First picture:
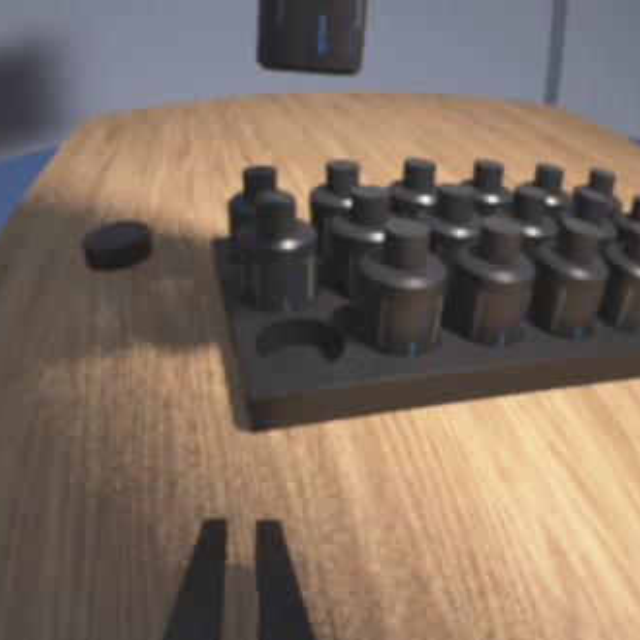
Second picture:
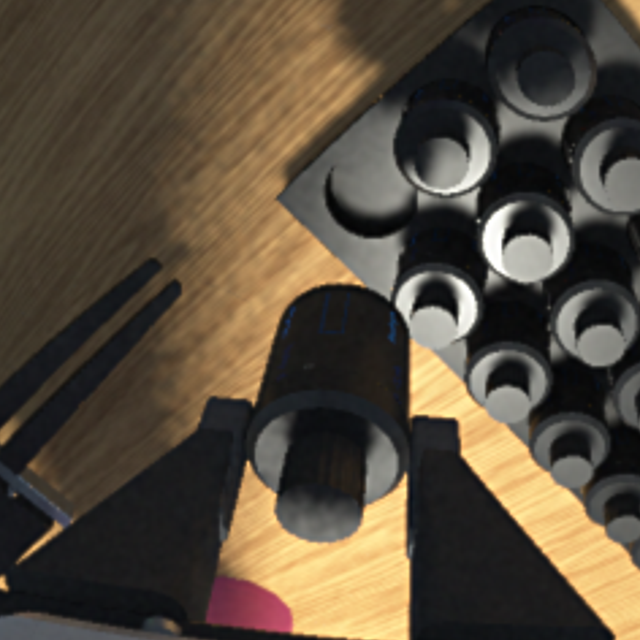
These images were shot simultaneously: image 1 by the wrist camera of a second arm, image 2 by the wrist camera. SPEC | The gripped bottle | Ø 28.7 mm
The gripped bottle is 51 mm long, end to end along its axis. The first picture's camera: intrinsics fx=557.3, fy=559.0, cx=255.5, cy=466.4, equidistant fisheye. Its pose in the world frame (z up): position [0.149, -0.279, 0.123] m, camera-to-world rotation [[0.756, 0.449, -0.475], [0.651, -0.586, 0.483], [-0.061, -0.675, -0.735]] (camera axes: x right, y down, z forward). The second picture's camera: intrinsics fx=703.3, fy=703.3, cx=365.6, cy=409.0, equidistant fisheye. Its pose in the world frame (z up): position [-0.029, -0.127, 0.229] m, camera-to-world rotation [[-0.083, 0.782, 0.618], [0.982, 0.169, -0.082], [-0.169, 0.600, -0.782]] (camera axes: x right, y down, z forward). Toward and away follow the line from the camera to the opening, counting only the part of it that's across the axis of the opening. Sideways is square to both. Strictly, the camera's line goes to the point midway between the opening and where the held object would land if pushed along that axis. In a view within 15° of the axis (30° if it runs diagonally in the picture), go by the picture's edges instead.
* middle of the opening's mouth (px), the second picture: [370, 195]
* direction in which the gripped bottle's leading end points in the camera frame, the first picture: [-0.03, 0.73, 0.68]
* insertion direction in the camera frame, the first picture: [0.06, 0.67, 0.74]
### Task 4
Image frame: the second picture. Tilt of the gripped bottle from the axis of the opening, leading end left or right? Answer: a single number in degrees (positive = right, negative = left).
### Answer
-7
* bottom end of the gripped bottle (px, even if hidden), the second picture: [343, 336]
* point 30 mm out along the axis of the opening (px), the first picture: [298, 263]
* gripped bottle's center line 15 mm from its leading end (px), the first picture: [311, 20]
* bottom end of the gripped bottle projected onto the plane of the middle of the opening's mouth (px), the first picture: [312, 330]
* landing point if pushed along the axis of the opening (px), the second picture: [397, 196]
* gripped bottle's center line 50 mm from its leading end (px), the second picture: [319, 508]
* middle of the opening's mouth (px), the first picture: [299, 342]
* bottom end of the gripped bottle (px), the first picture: [308, 71]
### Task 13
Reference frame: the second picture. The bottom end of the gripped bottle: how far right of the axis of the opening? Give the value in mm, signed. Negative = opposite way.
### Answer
8.1
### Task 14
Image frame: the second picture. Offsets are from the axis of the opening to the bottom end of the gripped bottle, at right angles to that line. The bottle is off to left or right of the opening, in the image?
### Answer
Right
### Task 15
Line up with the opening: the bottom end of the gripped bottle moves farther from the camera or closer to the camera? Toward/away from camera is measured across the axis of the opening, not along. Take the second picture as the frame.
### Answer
farther
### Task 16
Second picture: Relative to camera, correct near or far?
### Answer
Far
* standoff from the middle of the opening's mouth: 88.2 mm
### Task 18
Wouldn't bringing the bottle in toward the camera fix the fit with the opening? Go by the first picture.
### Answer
Yes
